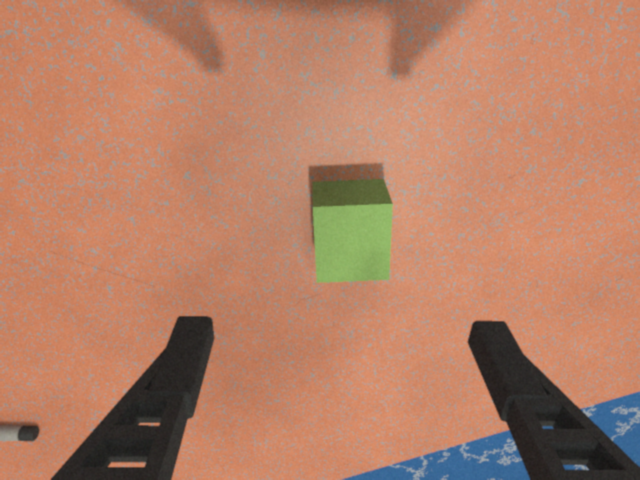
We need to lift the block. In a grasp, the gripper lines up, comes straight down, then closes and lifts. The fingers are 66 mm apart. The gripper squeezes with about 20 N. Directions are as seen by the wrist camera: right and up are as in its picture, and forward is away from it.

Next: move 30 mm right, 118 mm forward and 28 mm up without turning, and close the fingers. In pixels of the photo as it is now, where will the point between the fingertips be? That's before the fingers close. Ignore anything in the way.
(388, 229)

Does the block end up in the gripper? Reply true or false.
false
